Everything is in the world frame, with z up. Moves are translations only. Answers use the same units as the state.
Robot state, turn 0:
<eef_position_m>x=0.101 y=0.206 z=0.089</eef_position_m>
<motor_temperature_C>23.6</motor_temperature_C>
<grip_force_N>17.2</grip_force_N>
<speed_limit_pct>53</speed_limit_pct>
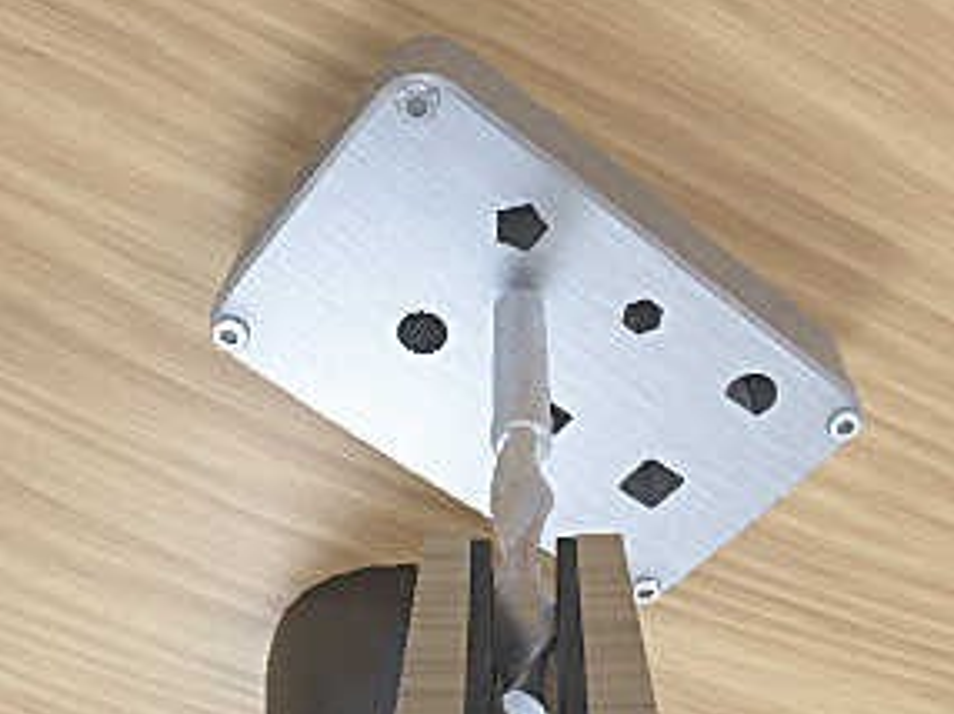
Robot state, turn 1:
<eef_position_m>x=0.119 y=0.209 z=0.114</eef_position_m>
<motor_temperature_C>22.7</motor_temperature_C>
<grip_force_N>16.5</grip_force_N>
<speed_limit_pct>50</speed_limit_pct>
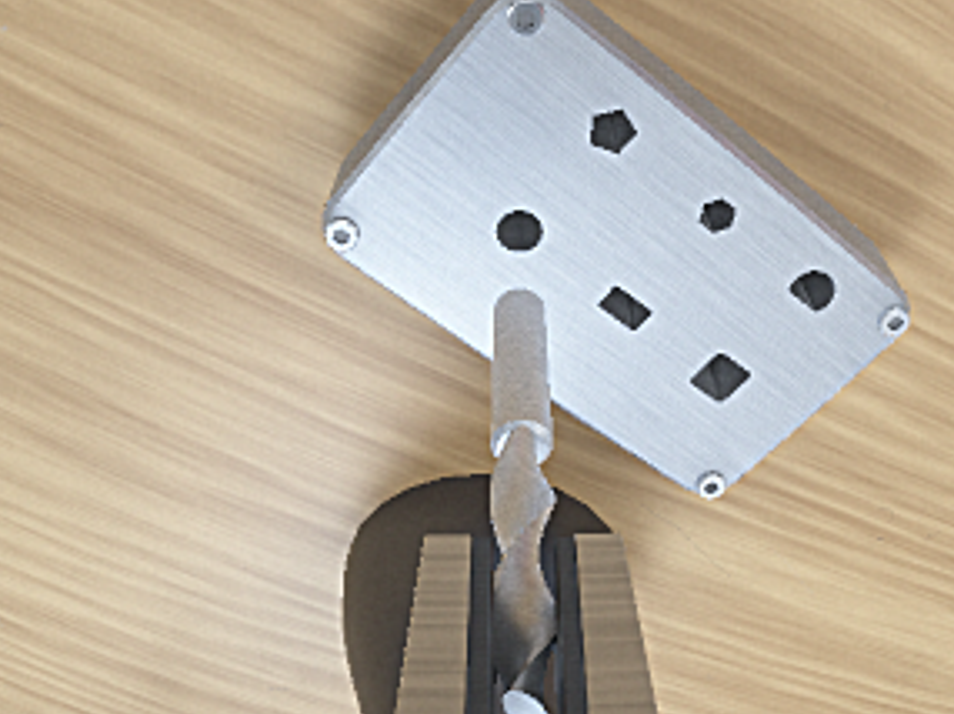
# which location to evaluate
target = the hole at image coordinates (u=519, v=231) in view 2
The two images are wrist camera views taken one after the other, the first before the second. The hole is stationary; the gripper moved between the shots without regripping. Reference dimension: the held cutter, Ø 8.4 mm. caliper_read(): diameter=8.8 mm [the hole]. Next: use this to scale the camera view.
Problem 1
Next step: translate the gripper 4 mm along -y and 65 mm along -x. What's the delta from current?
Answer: x=-0.065 y=-0.004 z=0.000
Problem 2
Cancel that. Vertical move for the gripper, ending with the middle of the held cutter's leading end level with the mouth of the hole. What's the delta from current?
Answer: x=0.000 y=0.000 z=-0.028
